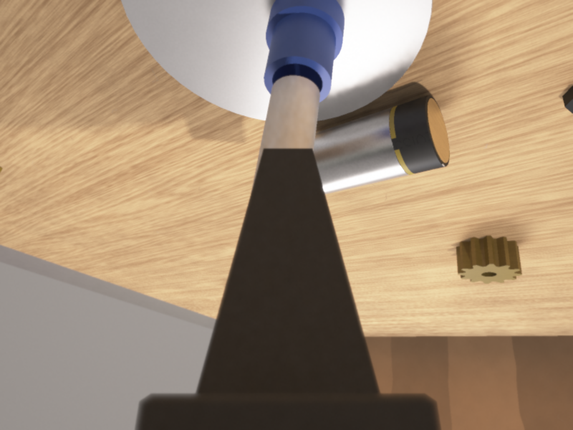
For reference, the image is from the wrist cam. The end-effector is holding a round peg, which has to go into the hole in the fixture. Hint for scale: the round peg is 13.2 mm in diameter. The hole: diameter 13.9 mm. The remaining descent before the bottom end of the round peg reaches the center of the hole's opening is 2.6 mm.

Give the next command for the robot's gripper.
It's lined up and straight, so push it straight in.
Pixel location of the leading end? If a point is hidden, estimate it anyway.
(296, 90)
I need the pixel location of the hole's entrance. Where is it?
(297, 83)
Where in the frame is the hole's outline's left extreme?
(272, 79)
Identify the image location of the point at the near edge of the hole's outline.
(300, 64)
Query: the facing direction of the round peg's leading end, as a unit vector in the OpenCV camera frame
[0.13, -0.87, 0.47]
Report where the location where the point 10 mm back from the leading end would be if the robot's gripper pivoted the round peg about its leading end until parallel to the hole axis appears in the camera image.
(291, 119)
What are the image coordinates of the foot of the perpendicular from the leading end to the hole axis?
(296, 90)
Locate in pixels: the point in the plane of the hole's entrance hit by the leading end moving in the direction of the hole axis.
(297, 83)
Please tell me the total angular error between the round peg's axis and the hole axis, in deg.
1°
